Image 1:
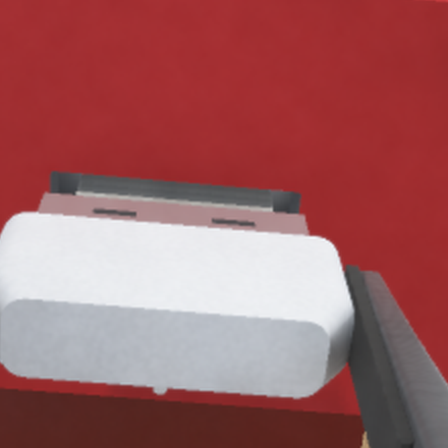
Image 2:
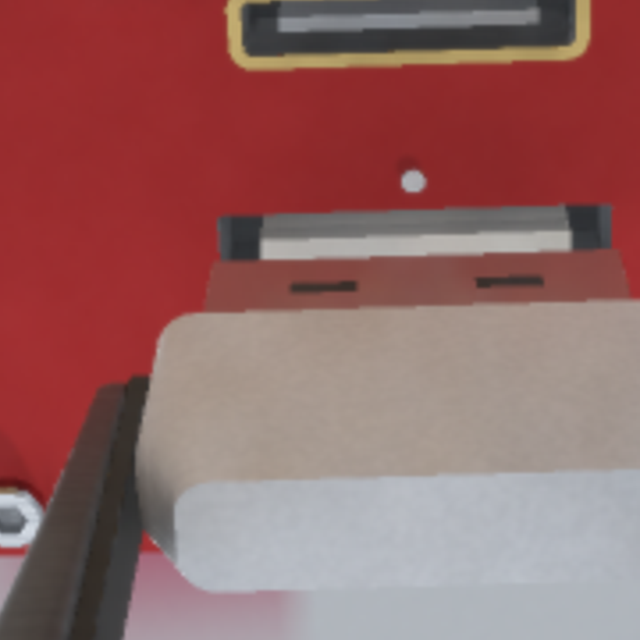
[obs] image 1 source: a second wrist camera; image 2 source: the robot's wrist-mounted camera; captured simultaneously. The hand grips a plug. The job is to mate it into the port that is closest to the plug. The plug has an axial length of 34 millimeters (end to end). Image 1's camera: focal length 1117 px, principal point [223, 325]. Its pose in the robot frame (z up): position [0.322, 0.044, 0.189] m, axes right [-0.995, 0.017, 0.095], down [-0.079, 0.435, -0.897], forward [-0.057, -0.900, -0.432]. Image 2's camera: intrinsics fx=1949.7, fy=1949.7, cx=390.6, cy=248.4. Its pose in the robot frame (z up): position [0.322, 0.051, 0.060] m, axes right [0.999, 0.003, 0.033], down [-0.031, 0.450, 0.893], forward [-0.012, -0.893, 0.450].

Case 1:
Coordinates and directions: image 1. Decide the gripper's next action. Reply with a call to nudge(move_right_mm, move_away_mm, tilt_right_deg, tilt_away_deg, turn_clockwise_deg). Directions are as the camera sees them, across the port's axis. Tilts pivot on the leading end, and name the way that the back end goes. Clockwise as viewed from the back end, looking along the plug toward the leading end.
nudge(0.0, 0.0, 0, 0, 0)
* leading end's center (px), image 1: [173, 231]
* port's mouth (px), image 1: [174, 209]
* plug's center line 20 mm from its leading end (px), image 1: [168, 293]
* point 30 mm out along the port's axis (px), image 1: [168, 300]
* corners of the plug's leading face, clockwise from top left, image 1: [44, 191], [304, 214], [297, 268], [42, 247]
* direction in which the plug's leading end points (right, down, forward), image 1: [-0.02, -0.43, 0.90]
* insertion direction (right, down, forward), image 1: [-0.02, -0.43, 0.90]
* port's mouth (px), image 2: [415, 251]
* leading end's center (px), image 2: [416, 295]
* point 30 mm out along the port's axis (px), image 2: [421, 436]
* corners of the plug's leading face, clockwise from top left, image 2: [211, 260], [620, 247], [618, 329], [218, 341]
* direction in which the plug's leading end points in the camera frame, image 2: [0.00, -0.45, 0.89]
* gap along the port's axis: 8.0 mm
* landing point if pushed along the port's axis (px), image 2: [415, 251]
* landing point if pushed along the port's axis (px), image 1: [174, 209]
